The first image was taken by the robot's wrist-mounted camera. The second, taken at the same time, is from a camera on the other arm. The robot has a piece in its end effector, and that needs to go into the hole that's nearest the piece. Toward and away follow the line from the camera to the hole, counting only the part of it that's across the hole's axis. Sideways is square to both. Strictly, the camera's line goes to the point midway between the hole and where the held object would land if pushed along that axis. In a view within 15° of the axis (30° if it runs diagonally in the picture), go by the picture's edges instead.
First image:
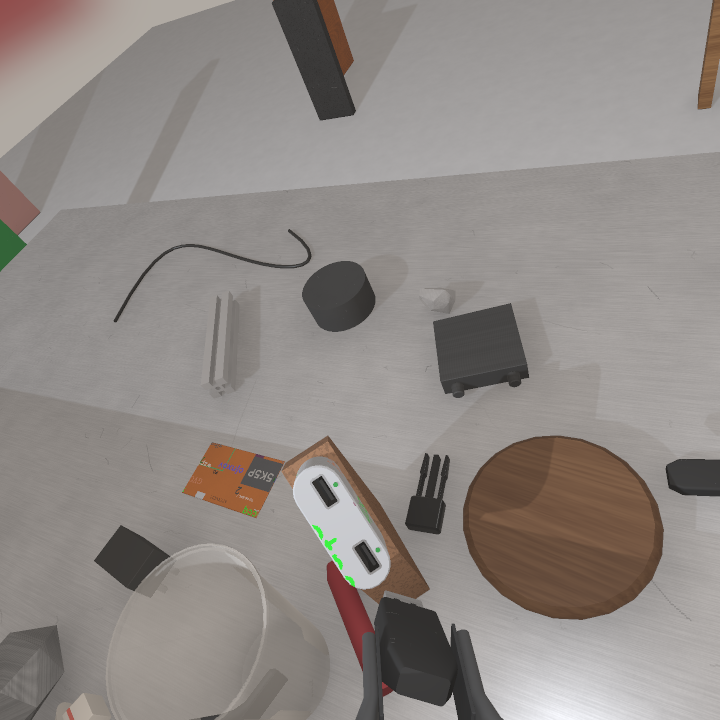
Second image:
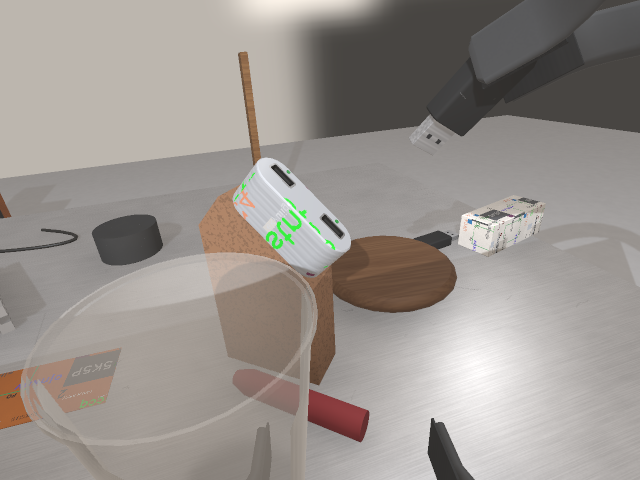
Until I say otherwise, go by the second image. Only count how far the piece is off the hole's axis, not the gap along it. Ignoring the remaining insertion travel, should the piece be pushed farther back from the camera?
No.
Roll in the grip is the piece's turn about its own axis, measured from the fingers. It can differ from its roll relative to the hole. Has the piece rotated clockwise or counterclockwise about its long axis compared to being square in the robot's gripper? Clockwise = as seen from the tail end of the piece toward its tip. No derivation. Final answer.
clockwise
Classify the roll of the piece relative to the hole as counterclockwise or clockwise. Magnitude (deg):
counterclockwise, 41°
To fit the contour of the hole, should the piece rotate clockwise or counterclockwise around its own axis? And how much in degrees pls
clockwise, 41°
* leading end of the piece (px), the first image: [401, 602]
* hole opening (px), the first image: [367, 557]
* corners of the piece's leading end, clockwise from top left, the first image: [384, 589], [421, 600], [417, 614], [380, 604]
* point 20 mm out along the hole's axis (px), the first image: [370, 576]
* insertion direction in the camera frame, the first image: [-0.06, 0.02, 1.00]
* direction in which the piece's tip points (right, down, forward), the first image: [-0.02, 0.07, 1.00]
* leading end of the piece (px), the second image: [420, 146]
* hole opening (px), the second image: [332, 226]
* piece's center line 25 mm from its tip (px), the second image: [472, 92]
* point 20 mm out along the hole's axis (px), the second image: [362, 198]
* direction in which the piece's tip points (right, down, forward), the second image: [-0.54, 0.60, 0.59]
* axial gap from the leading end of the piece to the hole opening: 49.1 mm
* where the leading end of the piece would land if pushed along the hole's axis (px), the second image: [340, 221]
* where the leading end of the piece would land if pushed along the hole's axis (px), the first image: [384, 548]
